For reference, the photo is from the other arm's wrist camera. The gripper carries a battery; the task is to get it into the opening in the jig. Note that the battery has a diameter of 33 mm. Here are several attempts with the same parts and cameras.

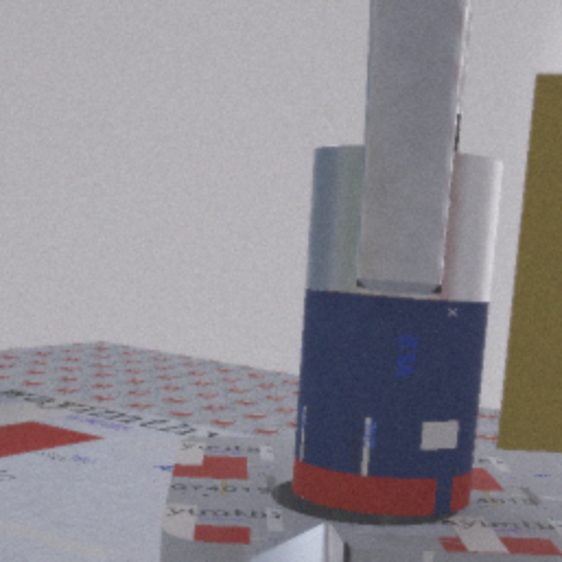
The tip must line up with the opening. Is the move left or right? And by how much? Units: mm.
2.7 mm left

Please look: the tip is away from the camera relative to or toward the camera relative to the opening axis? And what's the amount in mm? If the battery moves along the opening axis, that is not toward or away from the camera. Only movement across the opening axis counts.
0.1 mm toward
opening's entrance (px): [365, 498]

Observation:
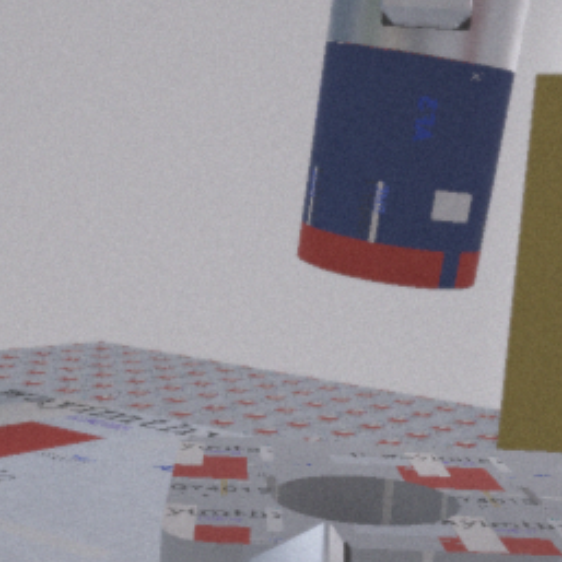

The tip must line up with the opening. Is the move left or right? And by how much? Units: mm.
0.4 mm left

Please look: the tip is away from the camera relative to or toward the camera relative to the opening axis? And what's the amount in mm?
7.4 mm away
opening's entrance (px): [365, 498]

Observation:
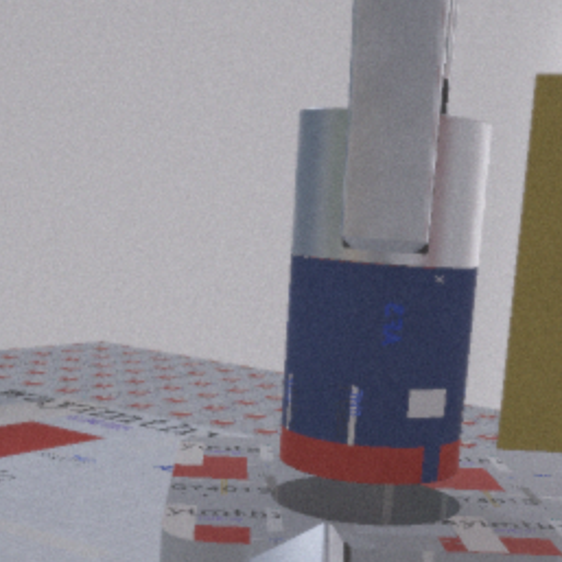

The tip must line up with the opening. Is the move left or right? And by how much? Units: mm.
0.0 mm

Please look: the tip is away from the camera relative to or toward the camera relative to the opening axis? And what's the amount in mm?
0.0 mm
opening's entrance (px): [365, 498]

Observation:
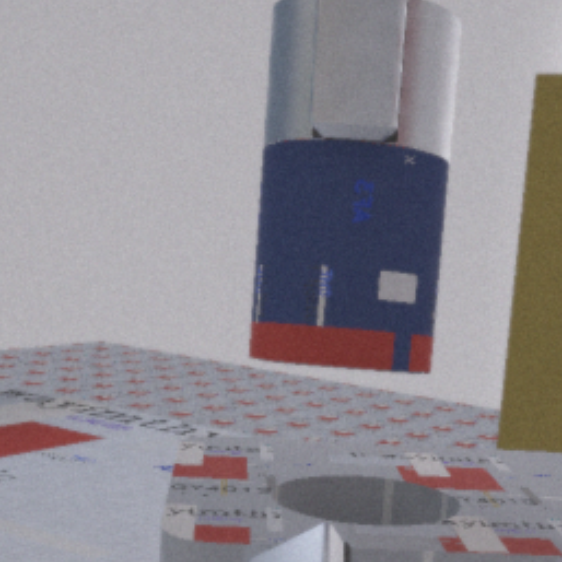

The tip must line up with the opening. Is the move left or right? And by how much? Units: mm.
6.6 mm right

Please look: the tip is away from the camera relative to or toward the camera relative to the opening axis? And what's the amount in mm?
0.8 mm away
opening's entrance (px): [365, 498]

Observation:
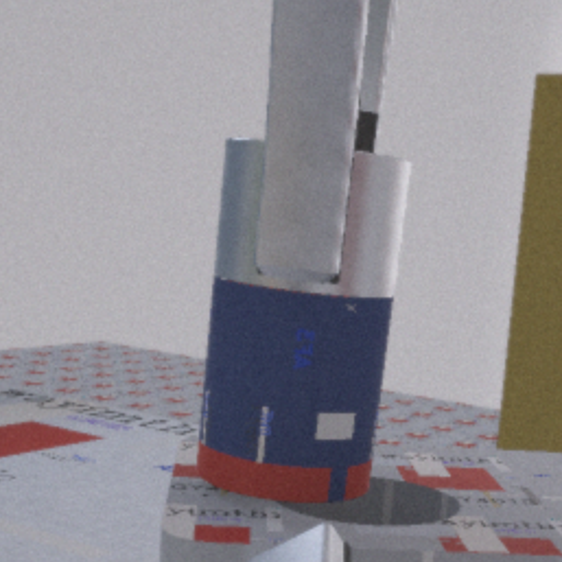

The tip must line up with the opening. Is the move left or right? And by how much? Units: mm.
15.8 mm right

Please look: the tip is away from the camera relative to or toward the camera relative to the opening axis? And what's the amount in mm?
6.7 mm away
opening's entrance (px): [365, 498]

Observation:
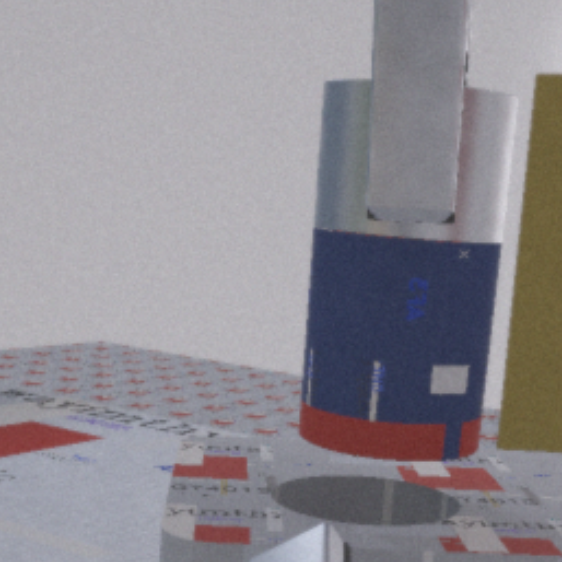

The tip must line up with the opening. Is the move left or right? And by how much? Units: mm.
3.2 mm left

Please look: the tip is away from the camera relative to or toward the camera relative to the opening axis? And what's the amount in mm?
0.2 mm toward
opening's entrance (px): [365, 498]

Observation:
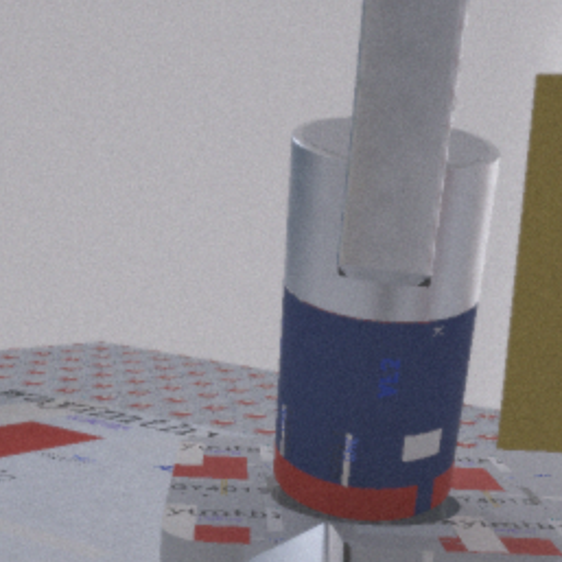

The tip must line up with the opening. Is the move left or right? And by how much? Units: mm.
1.0 mm right

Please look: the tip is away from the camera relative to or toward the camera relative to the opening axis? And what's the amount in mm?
0.1 mm away
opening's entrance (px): [365, 498]

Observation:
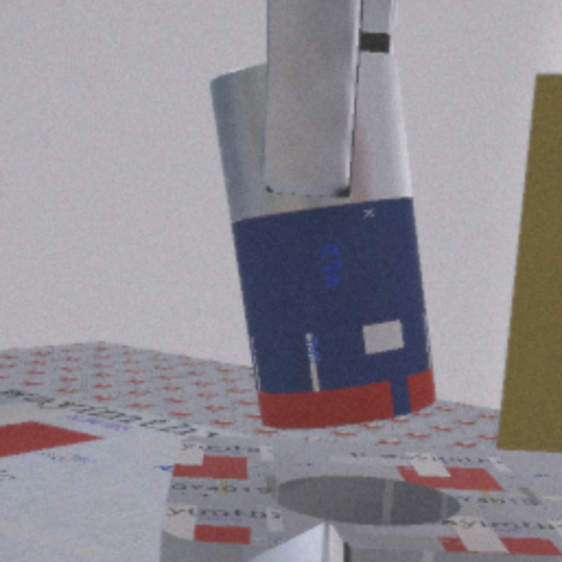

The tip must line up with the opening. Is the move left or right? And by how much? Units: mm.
4.3 mm right

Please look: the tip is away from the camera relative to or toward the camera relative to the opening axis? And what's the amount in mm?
5.1 mm away
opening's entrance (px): [365, 498]
